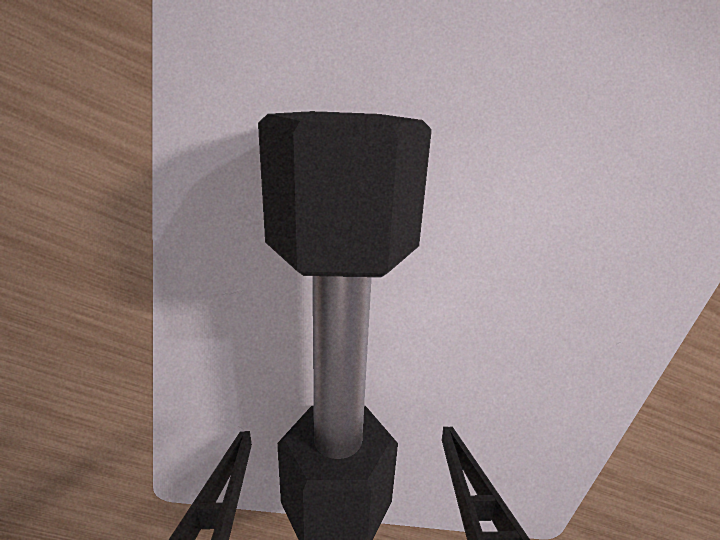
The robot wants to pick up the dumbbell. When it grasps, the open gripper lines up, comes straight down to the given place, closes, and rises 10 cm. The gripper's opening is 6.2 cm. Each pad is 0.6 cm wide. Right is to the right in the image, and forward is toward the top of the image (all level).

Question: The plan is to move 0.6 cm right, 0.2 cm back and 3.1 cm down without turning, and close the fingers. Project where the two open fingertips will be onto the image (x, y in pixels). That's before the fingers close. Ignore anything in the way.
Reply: (284, 378) and (440, 375)

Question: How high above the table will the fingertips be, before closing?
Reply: 4.6 cm

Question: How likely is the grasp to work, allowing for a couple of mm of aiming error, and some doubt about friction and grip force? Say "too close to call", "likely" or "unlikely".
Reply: unlikely

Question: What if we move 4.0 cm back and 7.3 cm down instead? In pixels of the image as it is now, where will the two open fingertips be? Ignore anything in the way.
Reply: (288, 384) and (405, 381)
